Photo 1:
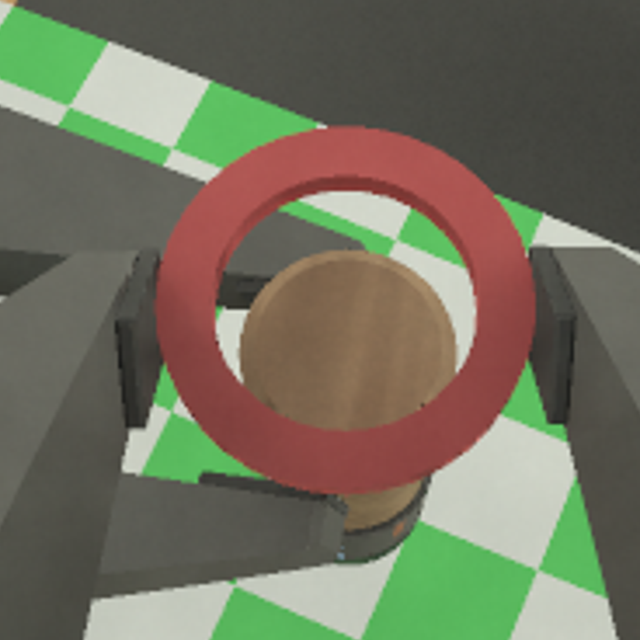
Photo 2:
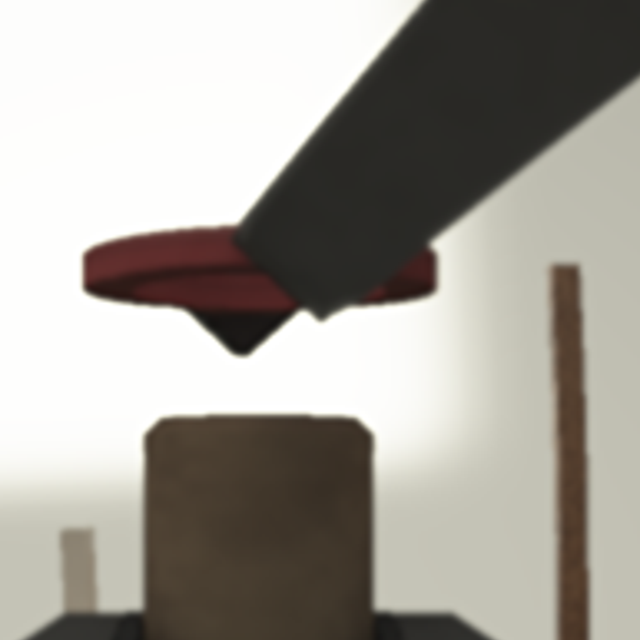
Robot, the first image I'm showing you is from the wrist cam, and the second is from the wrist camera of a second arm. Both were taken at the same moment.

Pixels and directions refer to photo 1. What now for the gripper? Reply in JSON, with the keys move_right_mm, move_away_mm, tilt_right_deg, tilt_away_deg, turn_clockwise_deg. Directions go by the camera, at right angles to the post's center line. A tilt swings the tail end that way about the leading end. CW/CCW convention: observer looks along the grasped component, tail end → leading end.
{"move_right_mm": 0.2, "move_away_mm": 0.0, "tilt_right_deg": 0, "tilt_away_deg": 0, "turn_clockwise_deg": 0}
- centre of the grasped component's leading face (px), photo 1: (345, 311)
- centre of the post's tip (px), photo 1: (347, 347)
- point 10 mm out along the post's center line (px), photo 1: (347, 321)
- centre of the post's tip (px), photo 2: (258, 415)
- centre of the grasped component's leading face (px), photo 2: (259, 292)
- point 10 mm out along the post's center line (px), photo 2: (258, 325)
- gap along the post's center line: 13.6 mm
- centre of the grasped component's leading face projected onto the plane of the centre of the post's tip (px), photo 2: (259, 415)
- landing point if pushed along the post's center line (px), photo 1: (345, 347)
